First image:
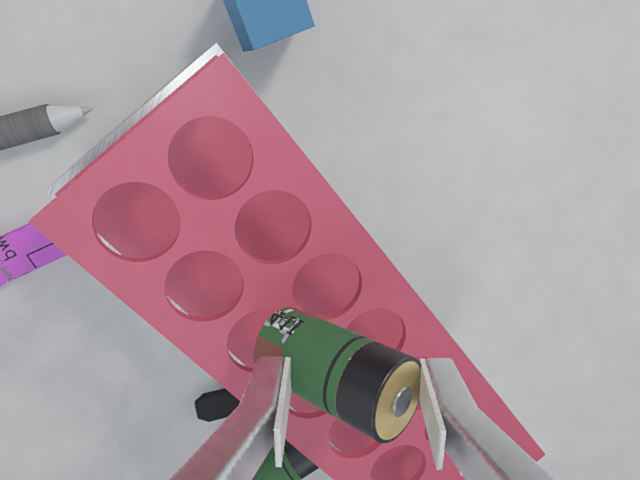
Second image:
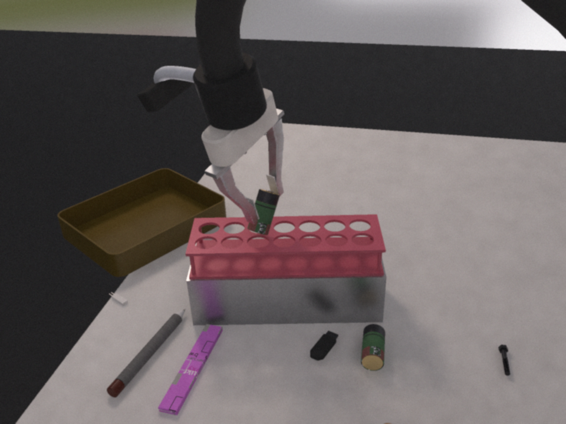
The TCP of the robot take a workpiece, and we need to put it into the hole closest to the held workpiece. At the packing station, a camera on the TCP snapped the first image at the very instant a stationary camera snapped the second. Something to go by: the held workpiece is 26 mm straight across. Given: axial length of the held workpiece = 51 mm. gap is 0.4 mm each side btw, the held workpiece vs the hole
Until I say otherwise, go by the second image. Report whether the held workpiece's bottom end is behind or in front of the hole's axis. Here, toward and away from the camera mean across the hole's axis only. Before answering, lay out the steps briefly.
The second image: leading end at (257, 231), hole at (258, 241)
The first image: leading end at (281, 342), hole at (263, 342)
Let g be the gap along the axis, d the offset away from the second image's camera, and s the offset to the right in the second image
s ≈ 0.2 mm
In the second image it looks 11.6 mm out along the axis: 0.82 g + 0.57 d = 11.6
In the first image it looks 6.0 mm across the axis (right is positive): 0.86 d + 0.51 s = 6.0
Solving: g = 9.4 mm, d = 6.9 mm
Answer: Behind
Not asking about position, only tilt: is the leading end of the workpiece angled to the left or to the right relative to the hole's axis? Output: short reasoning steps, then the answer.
Leading end at (257, 231)
50 mm back along its center line: (269, 191)
If it were straight, that would be at (255, 195)
The difference has a component of 14.8 px to the right
At about 0.85 px/mm, that's 14.8 / 0.85 = 17.4 mm
Its back end leans asin(17.4 / 50) = 20° that way, so its leading end points to the left
Answer: Left
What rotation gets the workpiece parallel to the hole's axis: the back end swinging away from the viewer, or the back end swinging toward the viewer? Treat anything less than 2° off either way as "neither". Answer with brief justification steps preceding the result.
If it were straight, the workpiece would be seen about 56° from end-on
It's seen about 83° from end-on
Its back end leans 83 - 56 = 27° away from the viewer, so its leading end points toward the viewer
Answer: Toward
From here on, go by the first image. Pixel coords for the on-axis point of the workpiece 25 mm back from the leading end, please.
(334, 368)
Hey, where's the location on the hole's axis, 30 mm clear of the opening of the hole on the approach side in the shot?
(277, 390)
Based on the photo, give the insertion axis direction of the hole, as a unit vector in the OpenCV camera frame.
[-0.25, -0.32, 0.91]
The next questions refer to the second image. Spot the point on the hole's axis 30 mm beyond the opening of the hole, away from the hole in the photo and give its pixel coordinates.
(256, 220)
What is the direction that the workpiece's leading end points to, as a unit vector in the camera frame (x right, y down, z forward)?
[-0.29, 0.95, 0.08]
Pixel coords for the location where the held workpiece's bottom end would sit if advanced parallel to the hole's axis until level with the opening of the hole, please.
(257, 238)
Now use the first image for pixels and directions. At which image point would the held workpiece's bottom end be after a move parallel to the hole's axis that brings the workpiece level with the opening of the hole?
(276, 329)
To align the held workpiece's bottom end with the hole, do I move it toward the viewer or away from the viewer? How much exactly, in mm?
3.2 mm away
